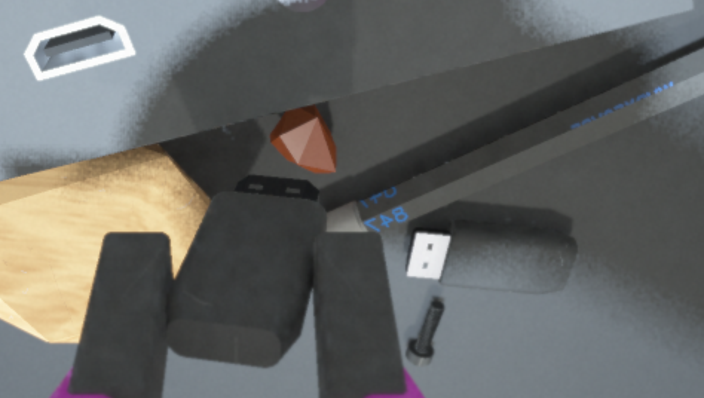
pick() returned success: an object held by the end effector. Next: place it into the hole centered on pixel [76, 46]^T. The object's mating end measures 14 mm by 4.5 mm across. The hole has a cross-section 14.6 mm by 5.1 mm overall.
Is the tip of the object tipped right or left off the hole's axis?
right
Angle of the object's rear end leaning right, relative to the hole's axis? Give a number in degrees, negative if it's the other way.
-9
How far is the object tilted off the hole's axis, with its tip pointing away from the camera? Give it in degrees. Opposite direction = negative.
2
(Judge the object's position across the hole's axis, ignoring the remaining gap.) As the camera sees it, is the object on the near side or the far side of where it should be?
the far side
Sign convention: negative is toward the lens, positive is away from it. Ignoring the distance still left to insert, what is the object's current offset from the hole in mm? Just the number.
15.3
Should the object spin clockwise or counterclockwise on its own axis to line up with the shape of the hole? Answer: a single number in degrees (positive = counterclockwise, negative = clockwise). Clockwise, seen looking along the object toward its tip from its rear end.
17
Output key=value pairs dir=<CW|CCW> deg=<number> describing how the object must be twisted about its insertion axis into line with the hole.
dir=CCW deg=17
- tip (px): (278, 188)
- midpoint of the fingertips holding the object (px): (243, 264)
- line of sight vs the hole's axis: 29°
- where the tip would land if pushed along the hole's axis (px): (278, 184)
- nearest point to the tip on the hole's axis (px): (74, 49)
